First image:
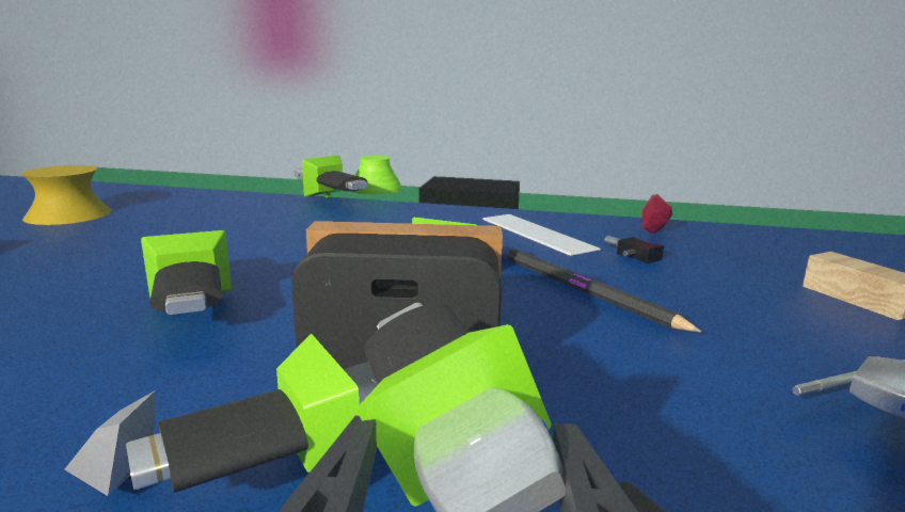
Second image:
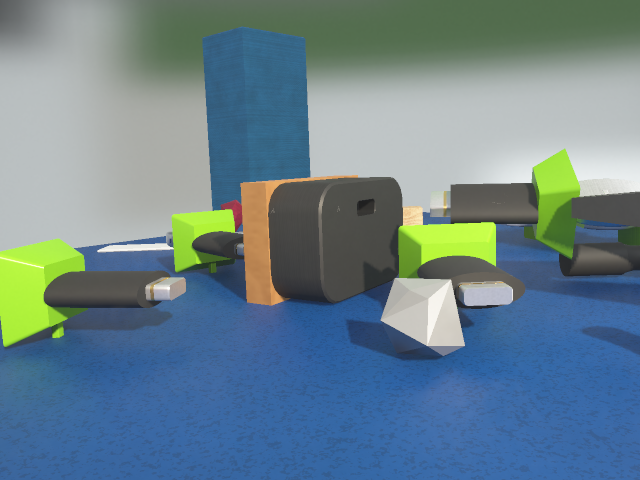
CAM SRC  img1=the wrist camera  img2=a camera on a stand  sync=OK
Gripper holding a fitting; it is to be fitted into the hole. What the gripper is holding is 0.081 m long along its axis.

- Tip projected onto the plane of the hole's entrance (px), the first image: (410, 285)
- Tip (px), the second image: (430, 204)
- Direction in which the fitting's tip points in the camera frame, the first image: [-0.31, -0.31, 0.90]

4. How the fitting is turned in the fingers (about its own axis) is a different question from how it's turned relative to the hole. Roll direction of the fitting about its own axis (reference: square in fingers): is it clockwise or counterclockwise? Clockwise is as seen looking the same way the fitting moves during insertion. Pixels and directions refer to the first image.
Counterclockwise
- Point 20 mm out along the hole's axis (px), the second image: (409, 208)
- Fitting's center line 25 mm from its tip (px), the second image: (494, 203)
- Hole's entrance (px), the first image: (394, 289)

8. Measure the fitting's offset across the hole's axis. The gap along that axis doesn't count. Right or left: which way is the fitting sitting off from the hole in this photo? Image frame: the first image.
right

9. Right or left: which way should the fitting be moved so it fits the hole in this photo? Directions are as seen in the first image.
left
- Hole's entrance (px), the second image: (366, 207)

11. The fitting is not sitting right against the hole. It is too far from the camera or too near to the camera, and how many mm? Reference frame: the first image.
Too near to the camera, by 2.9 mm.
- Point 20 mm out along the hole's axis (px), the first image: (386, 312)
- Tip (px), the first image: (401, 318)

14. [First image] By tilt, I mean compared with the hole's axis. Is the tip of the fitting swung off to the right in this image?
No.
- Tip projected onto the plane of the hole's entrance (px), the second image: (372, 203)
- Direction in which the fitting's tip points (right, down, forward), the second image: [-0.98, 0.00, 0.22]
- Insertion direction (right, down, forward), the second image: [-0.84, -0.04, 0.55]
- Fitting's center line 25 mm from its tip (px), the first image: (424, 358)

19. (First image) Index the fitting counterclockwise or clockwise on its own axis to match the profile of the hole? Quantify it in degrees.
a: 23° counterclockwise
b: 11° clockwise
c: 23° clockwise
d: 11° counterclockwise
c

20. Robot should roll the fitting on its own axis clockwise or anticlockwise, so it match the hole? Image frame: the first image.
clockwise

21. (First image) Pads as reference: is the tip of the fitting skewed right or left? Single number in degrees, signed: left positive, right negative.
21
